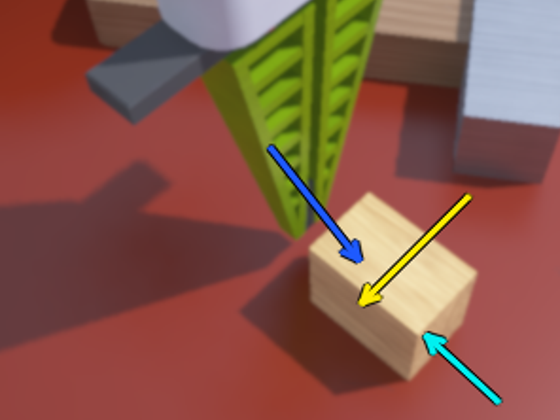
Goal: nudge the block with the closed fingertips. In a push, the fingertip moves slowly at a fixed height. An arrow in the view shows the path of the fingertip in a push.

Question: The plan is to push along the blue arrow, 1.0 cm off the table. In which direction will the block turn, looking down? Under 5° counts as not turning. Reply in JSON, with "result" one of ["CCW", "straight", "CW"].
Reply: {"result": "straight"}
